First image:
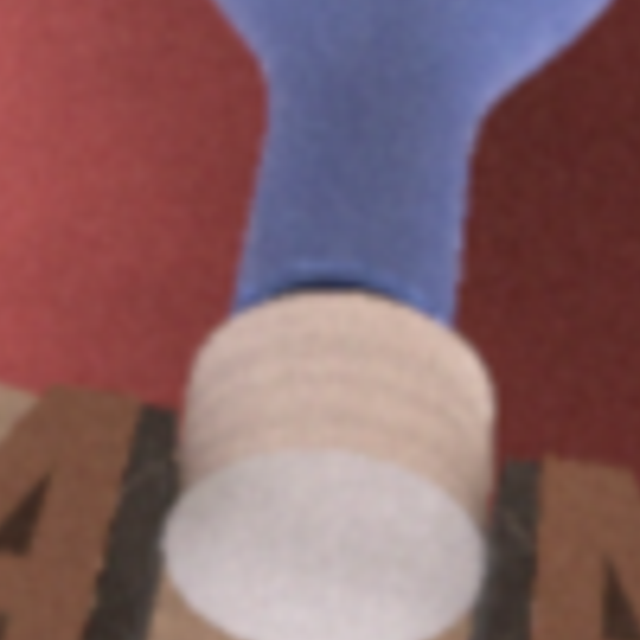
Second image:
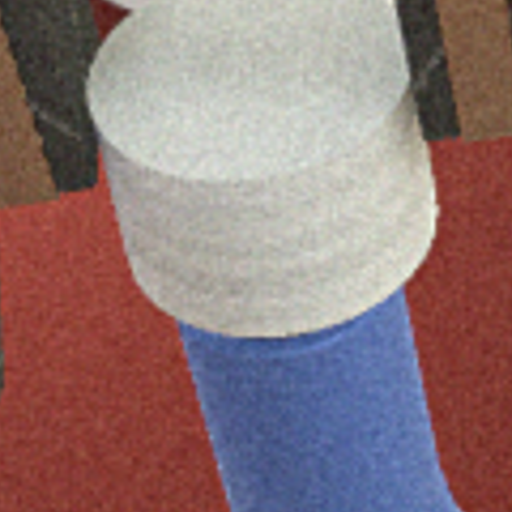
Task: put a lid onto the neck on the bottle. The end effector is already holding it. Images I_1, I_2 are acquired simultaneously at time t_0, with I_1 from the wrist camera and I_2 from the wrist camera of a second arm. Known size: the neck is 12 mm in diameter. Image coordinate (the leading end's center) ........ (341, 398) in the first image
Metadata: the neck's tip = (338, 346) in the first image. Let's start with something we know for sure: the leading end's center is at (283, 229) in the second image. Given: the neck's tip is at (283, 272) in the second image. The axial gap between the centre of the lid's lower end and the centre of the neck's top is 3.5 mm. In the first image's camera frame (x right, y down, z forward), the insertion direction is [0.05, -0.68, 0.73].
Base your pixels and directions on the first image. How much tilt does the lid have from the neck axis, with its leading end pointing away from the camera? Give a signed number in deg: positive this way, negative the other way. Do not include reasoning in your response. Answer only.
0
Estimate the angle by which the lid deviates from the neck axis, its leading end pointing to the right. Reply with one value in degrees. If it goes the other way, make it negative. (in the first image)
-1
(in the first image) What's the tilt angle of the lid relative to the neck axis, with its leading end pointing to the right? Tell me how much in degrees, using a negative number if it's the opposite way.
-1
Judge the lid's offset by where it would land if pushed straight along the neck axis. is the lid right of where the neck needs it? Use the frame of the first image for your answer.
yes
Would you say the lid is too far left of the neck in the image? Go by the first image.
No
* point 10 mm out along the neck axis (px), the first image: (318, 481)
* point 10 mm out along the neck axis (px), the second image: (249, 133)
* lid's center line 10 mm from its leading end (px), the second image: (254, 86)
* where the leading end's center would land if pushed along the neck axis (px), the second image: (294, 275)
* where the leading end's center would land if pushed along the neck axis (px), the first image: (348, 353)
